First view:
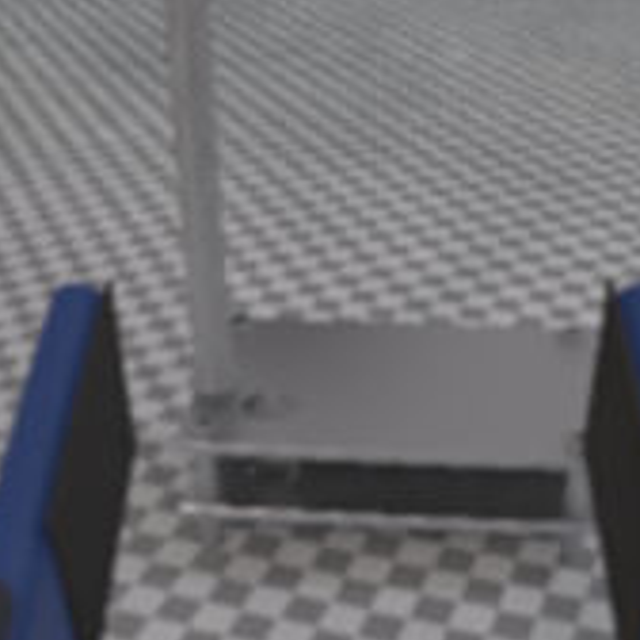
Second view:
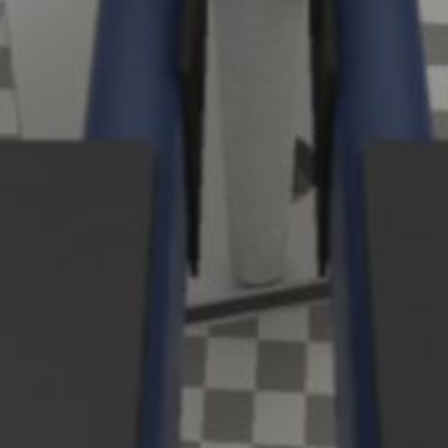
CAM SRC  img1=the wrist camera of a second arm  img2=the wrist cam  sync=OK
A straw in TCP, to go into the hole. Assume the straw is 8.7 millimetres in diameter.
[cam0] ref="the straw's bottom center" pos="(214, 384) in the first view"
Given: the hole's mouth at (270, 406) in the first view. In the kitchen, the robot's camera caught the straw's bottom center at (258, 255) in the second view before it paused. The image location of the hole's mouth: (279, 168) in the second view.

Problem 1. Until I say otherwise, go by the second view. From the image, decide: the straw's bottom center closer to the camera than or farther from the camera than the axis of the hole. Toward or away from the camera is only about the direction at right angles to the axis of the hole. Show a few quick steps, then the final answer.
The second view: bottom at (258, 255), hole at (279, 168)
The first view: bottom at (214, 384), hole at (270, 406)
Let g be the gap along the axis, d the offset away from the second view's camera, and s the offset to the right in the second view
s ≈ -3.0 mm
In the second view it looks -13.2 mm out along the axis: 0.29 g + 0.96 d + 0.02 s = -13.2
In the first view it looks 5.6 mm out along the axis: 0.84 g - 0.21 d - 0.49 s = 5.6
Solving: g = 1.4 mm, d = -14.1 mm
Final answer: closer
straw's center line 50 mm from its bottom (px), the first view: (197, 169)
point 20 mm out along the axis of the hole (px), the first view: (265, 323)
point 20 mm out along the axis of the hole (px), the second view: (281, 127)
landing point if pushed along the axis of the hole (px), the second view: (258, 257)
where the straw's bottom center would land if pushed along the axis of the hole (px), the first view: (215, 389)
